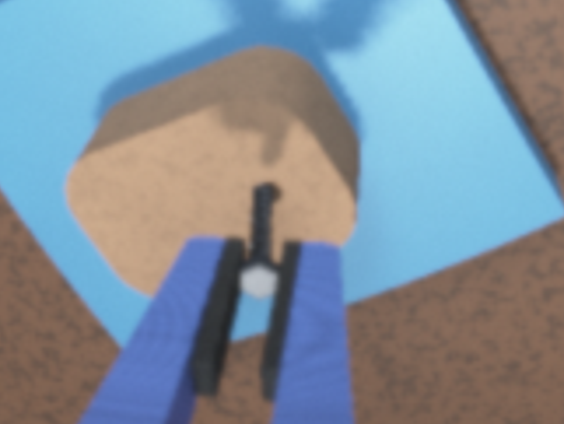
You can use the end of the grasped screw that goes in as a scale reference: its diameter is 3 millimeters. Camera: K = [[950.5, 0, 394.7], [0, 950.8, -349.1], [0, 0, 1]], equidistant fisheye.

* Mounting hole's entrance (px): (268, 194)
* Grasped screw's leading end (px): (262, 191)
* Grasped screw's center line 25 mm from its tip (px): (260, 275)
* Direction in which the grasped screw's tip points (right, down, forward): [-0.12, 0.12, 0.99]

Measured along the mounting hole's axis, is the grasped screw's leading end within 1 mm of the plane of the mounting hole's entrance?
No
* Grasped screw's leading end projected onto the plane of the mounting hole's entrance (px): (268, 168)
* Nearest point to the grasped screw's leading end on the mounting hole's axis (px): (262, 218)

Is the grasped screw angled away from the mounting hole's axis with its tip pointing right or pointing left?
Left

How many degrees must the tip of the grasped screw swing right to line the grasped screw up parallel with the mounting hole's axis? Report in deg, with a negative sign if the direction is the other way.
5

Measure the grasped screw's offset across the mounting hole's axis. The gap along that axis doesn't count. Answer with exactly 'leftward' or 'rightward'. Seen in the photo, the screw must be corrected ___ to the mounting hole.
rightward

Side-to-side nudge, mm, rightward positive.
1.0 mm

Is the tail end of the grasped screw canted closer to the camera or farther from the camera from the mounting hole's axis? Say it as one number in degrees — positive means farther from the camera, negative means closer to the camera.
-9

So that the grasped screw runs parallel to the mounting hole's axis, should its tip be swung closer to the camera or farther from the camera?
Closer

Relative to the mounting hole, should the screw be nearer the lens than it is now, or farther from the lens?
Farther
